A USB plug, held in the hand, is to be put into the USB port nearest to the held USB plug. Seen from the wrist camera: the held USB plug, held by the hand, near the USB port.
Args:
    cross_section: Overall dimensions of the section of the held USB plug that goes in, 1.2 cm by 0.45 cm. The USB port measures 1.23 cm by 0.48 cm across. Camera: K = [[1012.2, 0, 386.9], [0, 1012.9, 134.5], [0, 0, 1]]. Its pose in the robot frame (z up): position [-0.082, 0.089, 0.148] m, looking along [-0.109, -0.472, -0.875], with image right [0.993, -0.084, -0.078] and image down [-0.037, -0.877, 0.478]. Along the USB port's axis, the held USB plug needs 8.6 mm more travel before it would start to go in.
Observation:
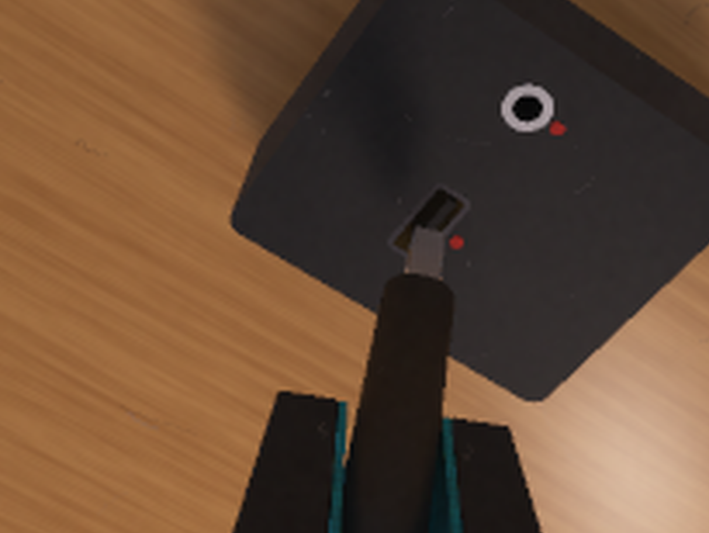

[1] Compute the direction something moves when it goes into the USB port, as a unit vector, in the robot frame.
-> [0.00, 0.00, -1.00]
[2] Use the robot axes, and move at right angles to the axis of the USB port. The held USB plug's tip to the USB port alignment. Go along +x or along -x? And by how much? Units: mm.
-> +x, 0.5 mm
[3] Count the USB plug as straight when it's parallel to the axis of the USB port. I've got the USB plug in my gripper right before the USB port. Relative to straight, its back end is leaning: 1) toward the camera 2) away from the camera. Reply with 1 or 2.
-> 2
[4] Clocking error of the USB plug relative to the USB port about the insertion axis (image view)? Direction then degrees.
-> CCW 24 deg
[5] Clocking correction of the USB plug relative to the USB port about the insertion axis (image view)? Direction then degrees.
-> CW 24 deg
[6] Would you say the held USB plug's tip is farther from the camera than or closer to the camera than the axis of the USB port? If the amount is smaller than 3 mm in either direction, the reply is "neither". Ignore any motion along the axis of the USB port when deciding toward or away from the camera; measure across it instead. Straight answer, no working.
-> neither
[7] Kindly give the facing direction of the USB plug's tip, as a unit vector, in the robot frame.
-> [0.06, 0.04, -1.00]
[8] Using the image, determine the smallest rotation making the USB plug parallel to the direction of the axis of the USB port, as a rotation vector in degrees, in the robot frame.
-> [-2, 3, 0]
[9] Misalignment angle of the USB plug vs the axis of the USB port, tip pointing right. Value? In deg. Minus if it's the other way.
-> 3
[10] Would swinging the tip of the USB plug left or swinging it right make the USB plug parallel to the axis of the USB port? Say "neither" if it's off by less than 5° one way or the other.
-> neither
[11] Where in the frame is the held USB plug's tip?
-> x=422, y=261
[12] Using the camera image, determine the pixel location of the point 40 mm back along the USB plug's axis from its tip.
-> x=384, y=492
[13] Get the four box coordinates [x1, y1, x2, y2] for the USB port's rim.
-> [392, 187, 466, 259]
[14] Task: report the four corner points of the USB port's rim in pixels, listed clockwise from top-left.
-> x=439, y=187, x=466, y=204, x=418, y=259, x=392, y=243
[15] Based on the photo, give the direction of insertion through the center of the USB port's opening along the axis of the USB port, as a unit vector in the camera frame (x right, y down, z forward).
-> [0.08, -0.48, 0.87]
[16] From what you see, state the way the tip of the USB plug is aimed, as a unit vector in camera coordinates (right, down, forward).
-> [0.13, -0.52, 0.85]
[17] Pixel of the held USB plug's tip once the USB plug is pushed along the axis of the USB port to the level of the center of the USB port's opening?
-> x=425, y=227
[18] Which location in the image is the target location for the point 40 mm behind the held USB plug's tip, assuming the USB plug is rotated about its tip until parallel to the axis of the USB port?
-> x=405, y=481
